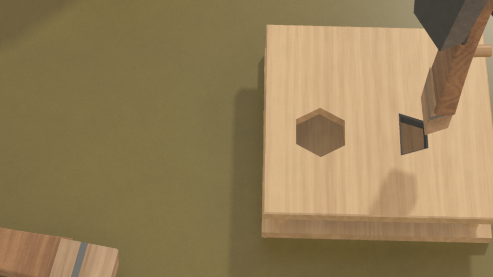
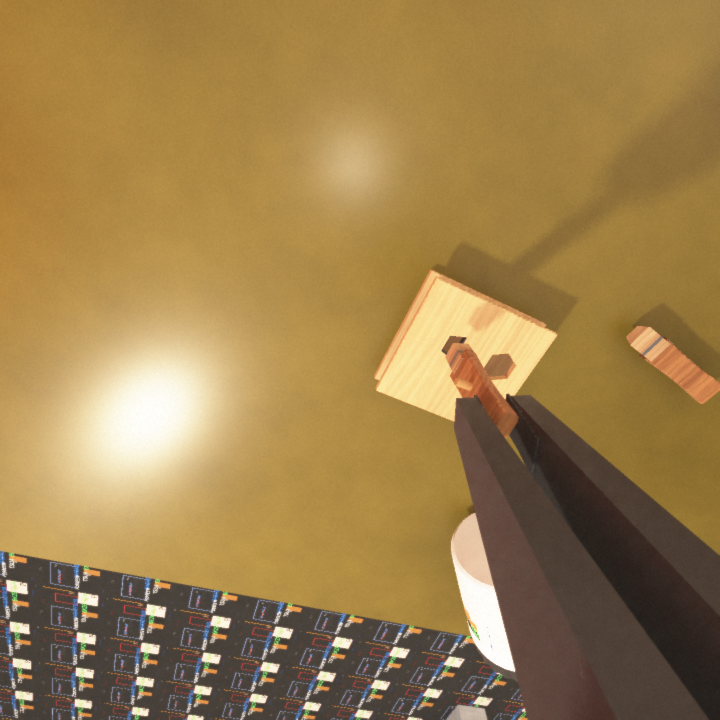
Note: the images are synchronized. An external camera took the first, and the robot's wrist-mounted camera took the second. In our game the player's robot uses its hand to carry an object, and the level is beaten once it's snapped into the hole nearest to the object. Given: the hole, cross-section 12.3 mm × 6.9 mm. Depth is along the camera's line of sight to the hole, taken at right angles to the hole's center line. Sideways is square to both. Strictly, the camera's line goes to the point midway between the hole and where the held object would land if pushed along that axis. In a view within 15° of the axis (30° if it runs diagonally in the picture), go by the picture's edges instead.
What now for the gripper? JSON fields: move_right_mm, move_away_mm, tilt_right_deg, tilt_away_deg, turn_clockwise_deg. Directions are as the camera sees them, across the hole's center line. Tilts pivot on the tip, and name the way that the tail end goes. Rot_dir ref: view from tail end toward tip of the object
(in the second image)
{"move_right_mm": 0.3, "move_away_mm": 4.0, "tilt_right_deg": 0, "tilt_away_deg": 0, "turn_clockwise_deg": 2}
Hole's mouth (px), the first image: x=413, y=134
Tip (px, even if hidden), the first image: x=434, y=116
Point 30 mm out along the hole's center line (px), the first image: x=431, y=79
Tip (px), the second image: x=455, y=352
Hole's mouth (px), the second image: x=452, y=346
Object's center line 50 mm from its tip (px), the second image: x=491, y=414
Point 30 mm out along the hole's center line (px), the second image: x=469, y=375
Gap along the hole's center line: 14 mm
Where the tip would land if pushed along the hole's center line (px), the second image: x=448, y=340
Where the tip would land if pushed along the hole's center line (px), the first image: x=426, y=141

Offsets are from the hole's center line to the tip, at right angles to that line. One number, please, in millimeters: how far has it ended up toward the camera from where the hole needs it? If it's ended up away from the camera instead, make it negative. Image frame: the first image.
+1 mm

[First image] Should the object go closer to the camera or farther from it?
Farther
